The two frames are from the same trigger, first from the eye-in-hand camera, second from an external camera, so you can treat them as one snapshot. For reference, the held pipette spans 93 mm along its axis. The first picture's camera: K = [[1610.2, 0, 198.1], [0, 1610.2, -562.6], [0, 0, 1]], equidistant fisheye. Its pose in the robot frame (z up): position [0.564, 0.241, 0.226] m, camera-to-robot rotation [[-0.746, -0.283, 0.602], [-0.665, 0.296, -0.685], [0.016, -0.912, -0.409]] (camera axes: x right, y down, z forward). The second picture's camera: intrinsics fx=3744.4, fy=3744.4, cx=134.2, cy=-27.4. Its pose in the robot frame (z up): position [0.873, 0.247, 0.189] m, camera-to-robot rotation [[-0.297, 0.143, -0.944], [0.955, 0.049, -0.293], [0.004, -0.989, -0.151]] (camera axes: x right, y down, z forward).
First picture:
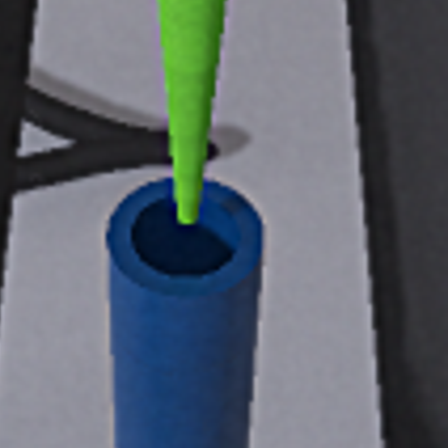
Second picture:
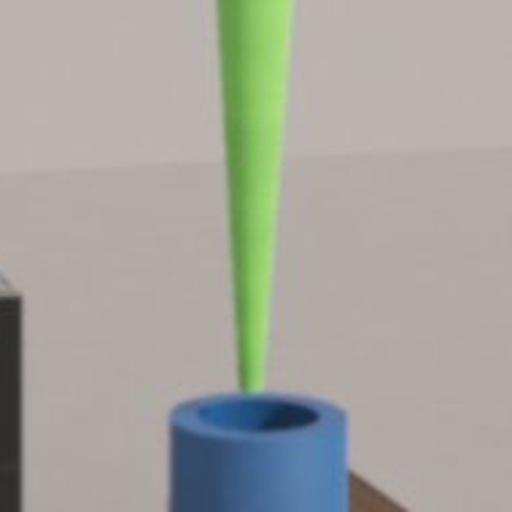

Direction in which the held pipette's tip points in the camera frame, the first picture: [-0.02, 0.91, 0.41]
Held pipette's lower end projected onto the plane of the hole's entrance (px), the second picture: [249, 415]
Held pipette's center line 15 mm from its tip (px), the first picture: [190, 96]
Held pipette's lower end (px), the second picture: [250, 389]
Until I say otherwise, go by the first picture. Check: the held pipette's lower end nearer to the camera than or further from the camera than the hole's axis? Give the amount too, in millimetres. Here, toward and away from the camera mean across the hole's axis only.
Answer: 0.6 mm further
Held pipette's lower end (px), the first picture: [188, 215]
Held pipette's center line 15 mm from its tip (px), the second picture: [252, 186]
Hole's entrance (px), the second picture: [258, 415]
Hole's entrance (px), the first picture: [185, 235]
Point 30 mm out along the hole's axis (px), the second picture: [261, 6]
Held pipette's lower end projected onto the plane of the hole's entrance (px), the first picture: [187, 229]
